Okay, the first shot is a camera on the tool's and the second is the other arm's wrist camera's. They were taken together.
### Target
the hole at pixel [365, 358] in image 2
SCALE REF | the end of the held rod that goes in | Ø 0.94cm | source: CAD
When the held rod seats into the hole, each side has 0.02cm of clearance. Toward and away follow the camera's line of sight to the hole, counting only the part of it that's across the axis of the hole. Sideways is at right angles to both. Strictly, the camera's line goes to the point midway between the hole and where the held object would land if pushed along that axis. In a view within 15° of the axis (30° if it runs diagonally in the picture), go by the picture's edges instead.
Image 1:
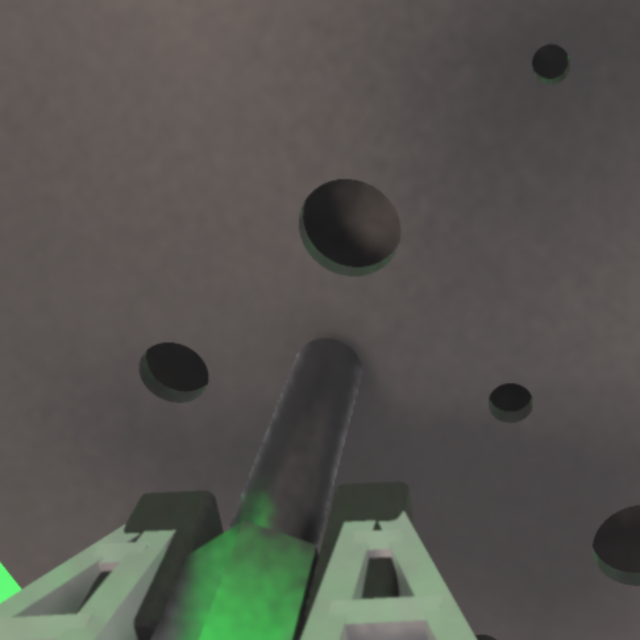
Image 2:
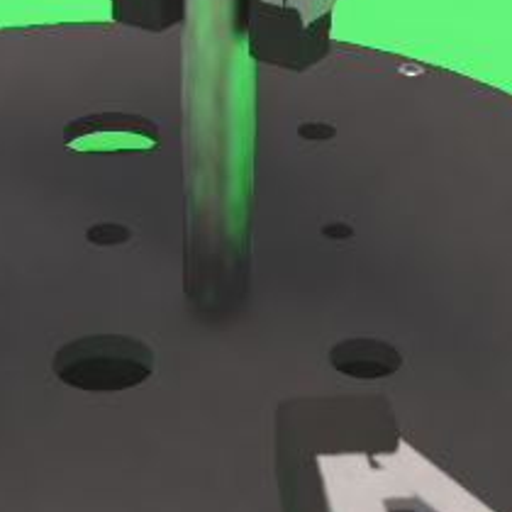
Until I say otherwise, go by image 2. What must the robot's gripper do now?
Shift the held rod 20.4 mm to the right and 10.4 mm nearer to the camera. Then push it straight in.
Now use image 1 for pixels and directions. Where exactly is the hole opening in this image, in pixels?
(174, 373)
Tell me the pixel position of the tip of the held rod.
(328, 368)
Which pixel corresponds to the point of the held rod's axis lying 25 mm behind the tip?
(298, 459)
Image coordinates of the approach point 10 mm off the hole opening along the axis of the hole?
(153, 405)
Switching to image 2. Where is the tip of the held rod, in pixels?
(216, 288)
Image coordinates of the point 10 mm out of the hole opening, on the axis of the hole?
(369, 293)
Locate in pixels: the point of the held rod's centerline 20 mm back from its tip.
(218, 157)
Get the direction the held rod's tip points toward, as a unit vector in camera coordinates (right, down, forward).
[-0.01, 0.83, 0.55]
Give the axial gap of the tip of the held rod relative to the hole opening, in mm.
3.6
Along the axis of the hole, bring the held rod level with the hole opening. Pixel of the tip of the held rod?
(216, 310)
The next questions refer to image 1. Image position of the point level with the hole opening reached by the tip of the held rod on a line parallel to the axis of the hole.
(332, 357)
